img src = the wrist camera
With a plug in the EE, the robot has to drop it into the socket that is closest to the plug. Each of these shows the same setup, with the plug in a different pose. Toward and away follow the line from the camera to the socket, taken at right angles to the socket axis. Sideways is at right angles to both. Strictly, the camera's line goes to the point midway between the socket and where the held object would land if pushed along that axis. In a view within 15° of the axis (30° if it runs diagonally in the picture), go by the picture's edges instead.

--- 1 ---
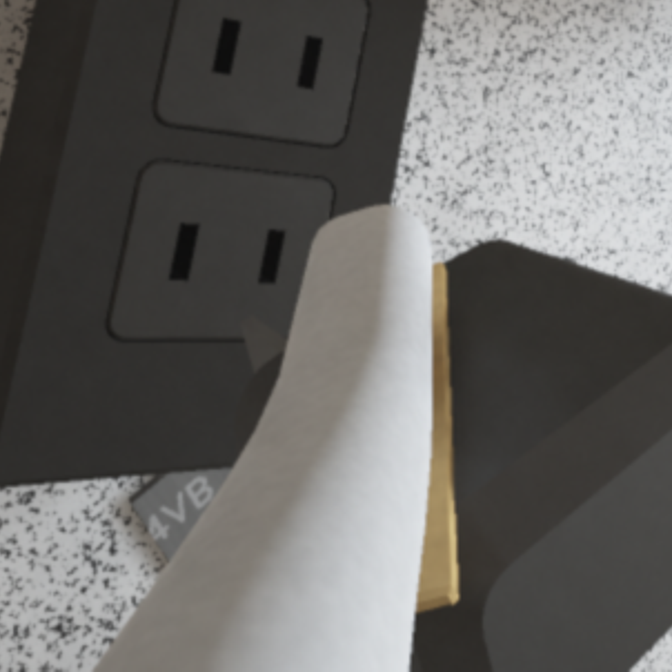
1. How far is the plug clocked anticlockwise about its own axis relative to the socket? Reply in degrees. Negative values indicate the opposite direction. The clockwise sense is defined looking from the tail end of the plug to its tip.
+27.8

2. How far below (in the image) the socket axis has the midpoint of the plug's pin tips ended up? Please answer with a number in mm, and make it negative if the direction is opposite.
-1

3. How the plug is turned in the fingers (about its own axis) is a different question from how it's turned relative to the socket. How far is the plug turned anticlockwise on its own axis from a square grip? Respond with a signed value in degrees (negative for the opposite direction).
-7.4

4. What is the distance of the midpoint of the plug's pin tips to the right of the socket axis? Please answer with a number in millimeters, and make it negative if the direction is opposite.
-2
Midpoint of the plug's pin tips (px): (306, 316)
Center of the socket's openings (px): (229, 254)
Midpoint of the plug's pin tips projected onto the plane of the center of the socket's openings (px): (214, 250)

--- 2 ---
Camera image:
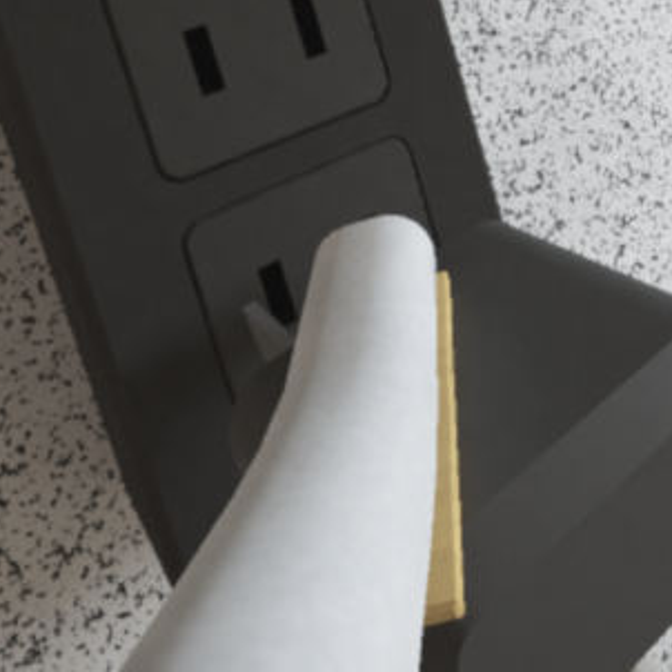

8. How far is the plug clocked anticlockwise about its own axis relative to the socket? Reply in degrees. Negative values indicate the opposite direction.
+6.4

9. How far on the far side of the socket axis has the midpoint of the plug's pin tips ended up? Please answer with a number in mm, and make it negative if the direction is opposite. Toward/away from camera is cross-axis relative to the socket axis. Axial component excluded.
-3

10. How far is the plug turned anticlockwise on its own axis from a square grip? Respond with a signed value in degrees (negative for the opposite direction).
0.0

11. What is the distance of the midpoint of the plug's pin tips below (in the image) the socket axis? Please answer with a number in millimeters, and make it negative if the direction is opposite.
+3
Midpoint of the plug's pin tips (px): (310, 295)
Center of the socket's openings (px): (327, 270)
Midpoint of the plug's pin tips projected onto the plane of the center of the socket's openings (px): (292, 283)

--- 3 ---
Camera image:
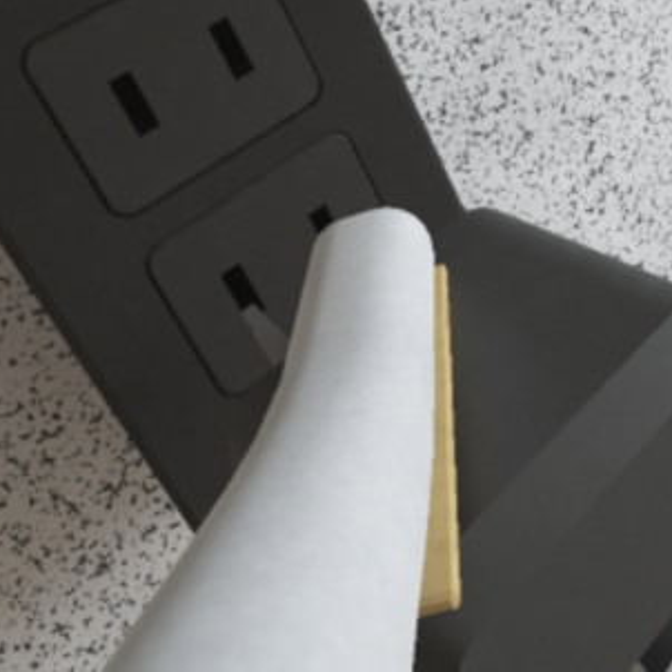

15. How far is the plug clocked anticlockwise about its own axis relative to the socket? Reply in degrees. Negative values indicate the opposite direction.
+1.3

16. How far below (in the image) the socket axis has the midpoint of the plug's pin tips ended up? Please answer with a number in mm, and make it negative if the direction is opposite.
-3

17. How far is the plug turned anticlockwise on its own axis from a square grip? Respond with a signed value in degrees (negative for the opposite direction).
+6.9

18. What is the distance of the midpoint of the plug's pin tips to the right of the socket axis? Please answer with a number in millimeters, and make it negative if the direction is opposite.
-4
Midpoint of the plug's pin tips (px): (308, 291)
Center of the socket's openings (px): (287, 262)
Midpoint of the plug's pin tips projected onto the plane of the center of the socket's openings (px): (259, 243)

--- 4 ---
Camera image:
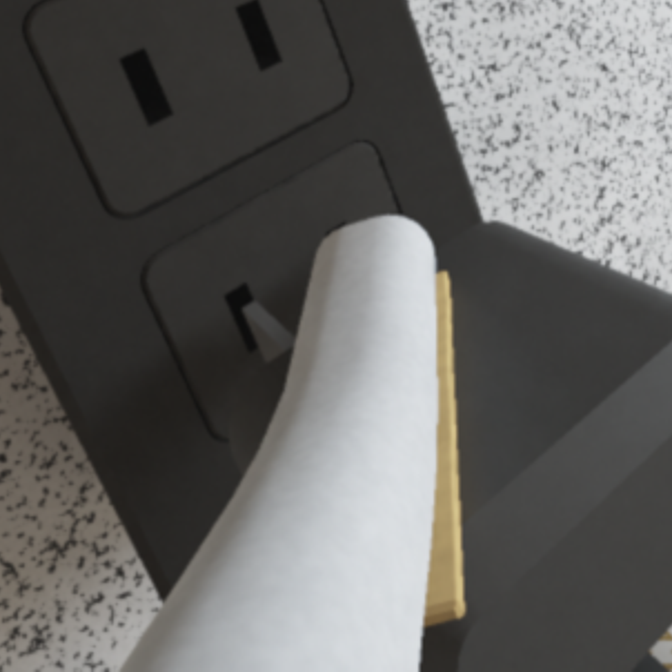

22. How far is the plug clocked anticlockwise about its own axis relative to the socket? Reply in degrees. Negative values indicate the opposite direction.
0.0

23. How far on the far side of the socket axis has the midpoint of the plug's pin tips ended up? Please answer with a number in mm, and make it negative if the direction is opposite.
0

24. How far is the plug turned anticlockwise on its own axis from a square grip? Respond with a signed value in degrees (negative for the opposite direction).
0.0

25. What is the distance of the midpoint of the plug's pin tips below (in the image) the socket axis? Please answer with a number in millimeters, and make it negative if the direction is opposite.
0
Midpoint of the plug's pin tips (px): (310, 295)
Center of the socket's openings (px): (298, 285)
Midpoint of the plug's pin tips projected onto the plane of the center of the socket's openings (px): (298, 285)

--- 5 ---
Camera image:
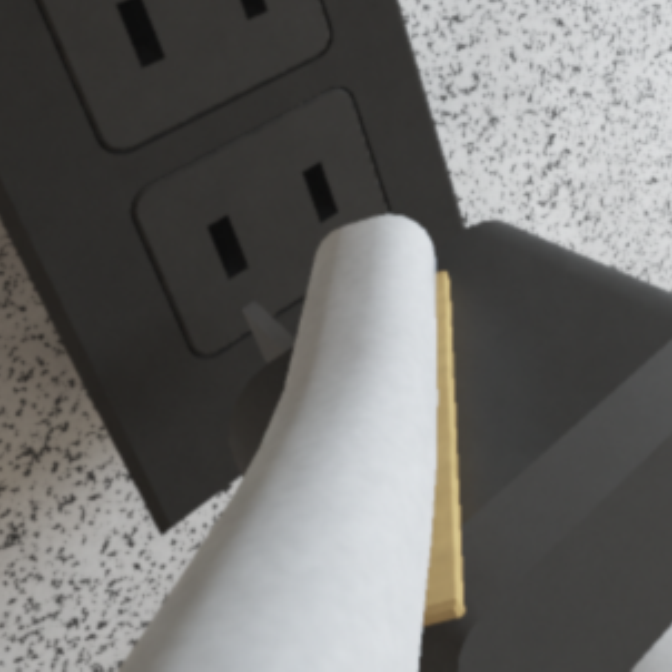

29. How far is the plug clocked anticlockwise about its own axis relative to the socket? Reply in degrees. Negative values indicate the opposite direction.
+0.7

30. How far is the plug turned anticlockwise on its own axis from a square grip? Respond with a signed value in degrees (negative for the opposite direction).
+0.5

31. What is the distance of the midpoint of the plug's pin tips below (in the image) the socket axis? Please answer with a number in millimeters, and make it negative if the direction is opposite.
+4
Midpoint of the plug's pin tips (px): (310, 294)
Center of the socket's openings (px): (275, 219)
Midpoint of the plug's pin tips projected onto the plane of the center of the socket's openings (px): (264, 255)

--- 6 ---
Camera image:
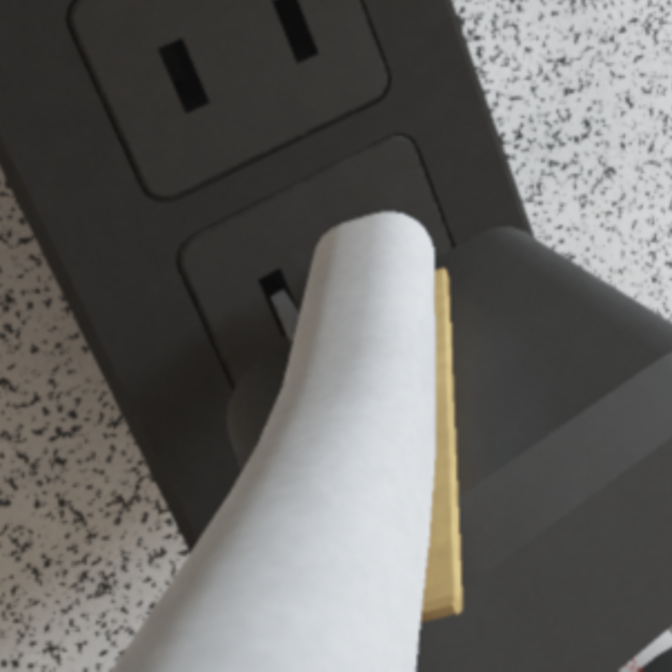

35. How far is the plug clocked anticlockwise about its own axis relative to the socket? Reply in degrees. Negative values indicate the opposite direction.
0.0

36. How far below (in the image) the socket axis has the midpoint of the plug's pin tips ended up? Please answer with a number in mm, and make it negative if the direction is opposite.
0

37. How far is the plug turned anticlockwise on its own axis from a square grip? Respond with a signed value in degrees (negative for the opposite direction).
+0.1

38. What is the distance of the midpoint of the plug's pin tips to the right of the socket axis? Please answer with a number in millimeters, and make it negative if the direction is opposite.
0
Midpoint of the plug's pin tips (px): (340, 287)
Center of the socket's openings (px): (333, 274)
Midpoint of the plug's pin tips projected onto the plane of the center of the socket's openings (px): (331, 277)

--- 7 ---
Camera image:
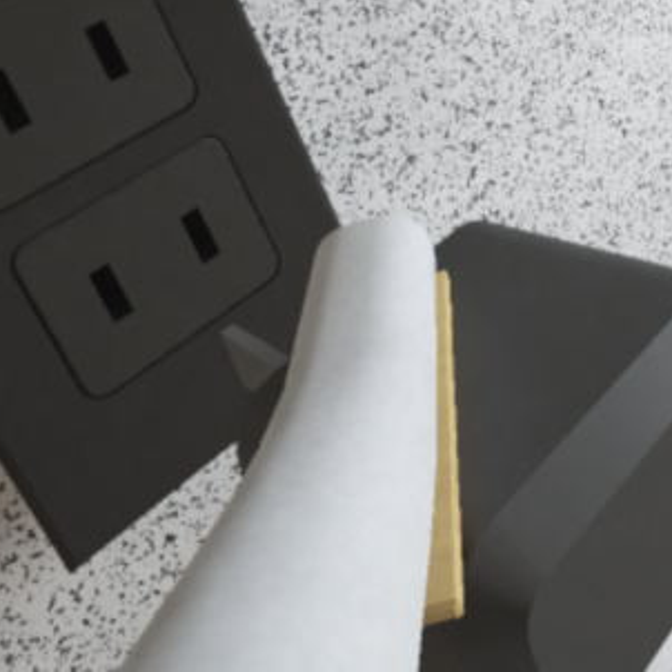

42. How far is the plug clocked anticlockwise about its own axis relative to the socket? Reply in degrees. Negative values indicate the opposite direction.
-2.6

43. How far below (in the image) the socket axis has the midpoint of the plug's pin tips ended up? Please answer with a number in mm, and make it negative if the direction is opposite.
-1

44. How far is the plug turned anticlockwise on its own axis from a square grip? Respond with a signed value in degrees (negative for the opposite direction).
0.0

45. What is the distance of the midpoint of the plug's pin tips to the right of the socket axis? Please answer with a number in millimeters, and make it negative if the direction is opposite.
+5
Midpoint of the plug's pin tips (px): (286, 315)
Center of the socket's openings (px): (157, 263)
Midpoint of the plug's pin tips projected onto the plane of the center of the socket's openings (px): (195, 249)

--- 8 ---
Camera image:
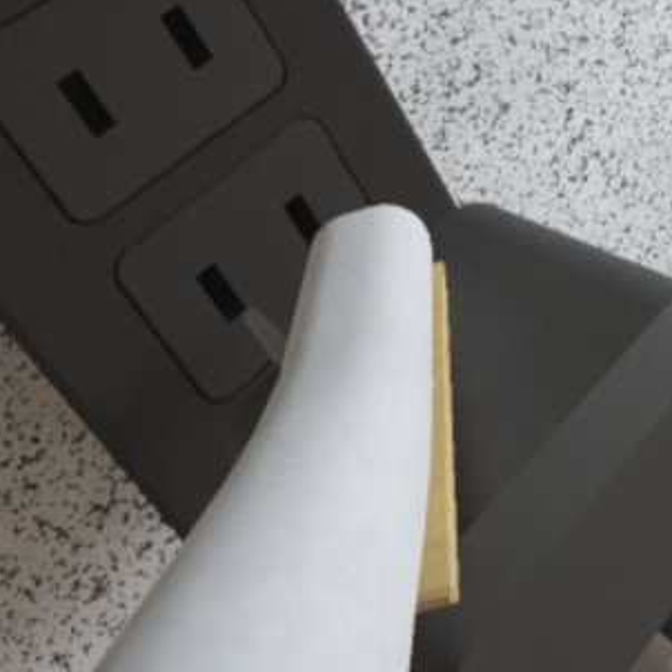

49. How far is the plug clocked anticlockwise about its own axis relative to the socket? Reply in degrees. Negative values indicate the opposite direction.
0.0

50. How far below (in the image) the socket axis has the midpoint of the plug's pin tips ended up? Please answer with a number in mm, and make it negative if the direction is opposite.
0

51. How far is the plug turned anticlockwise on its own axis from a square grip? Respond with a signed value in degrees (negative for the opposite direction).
+9.8

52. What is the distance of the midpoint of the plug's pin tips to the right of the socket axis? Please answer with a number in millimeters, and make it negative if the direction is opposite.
0
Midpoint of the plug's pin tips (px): (309, 289)
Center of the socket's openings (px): (264, 257)
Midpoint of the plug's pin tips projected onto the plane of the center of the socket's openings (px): (265, 255)
